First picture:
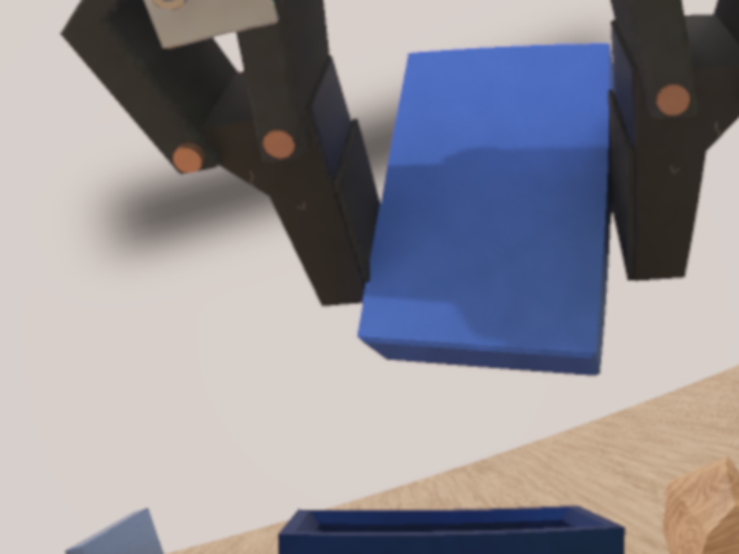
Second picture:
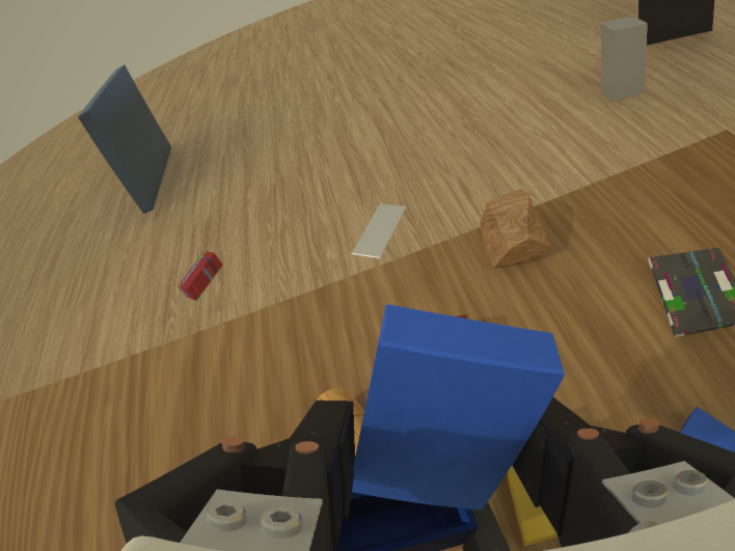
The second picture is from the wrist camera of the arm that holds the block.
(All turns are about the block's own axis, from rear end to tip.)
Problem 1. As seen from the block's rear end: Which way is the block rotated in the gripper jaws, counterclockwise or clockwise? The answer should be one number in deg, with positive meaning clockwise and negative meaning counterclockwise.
6.3
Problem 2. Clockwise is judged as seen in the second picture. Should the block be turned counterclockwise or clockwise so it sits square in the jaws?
counterclockwise
